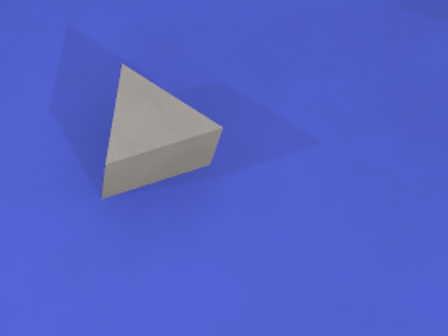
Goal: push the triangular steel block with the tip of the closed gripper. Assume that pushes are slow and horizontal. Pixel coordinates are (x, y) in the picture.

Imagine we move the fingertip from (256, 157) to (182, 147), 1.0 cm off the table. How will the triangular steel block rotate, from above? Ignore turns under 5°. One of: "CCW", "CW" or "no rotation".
no rotation
